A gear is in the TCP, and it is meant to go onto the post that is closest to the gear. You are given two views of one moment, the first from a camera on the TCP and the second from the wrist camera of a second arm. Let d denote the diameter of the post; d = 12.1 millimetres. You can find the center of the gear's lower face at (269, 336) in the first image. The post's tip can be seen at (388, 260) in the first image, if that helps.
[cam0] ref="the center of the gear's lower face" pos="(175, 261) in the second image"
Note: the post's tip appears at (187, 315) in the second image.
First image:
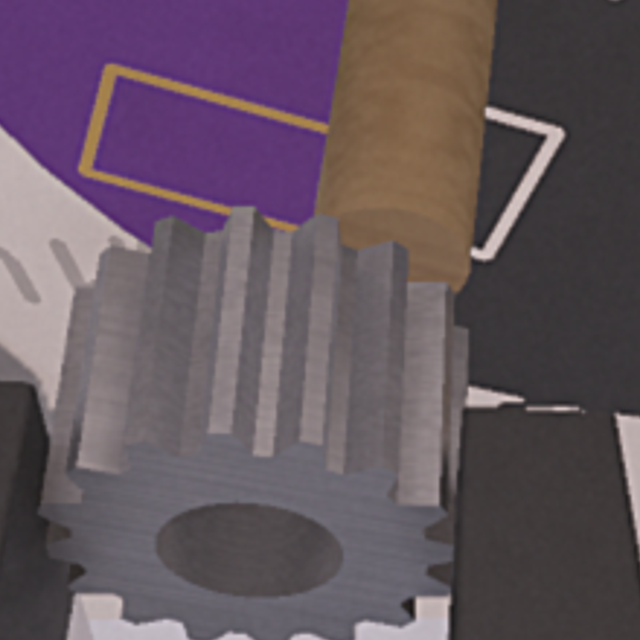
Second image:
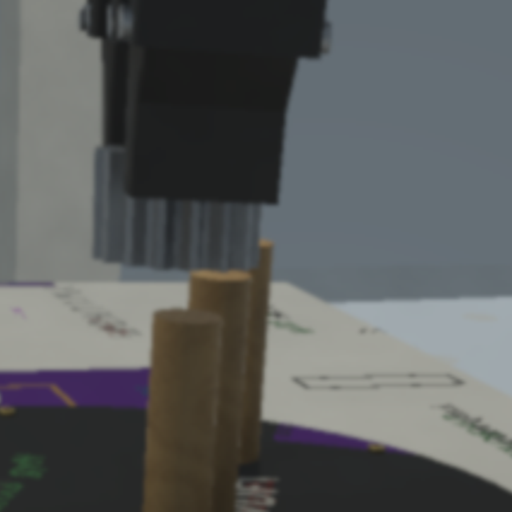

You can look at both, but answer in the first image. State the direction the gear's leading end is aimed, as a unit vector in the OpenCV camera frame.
[0.07, -0.84, 0.53]
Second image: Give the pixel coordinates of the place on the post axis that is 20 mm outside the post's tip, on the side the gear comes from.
(193, 198)
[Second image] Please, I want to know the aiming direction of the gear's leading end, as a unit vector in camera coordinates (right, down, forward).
[-0.07, 0.95, 0.29]
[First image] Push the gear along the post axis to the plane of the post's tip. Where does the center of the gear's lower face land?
(288, 221)
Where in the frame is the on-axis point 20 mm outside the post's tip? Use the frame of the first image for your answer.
(358, 486)
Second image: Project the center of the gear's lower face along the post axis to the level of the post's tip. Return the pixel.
(172, 324)
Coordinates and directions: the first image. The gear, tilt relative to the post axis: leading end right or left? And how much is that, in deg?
4 degrees left
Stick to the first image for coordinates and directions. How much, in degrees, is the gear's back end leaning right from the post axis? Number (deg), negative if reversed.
+4
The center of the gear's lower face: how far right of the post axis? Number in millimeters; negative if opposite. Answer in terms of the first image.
-7.7
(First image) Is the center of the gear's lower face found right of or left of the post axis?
Left
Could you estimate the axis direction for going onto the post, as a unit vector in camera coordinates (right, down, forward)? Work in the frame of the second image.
[-0.08, 0.93, 0.35]
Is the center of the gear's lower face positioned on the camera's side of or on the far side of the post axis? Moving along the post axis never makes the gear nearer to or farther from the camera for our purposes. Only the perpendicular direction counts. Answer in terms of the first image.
Camera's side
